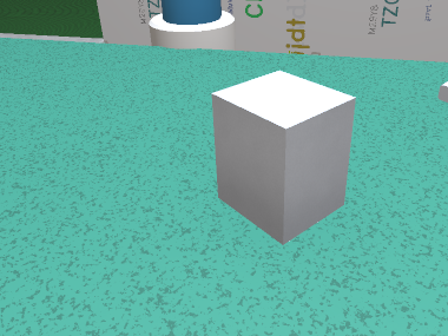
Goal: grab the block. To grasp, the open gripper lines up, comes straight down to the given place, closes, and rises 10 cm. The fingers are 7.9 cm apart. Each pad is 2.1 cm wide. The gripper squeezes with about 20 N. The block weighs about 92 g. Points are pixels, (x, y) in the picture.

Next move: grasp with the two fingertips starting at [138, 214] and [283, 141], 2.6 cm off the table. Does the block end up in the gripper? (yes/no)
no
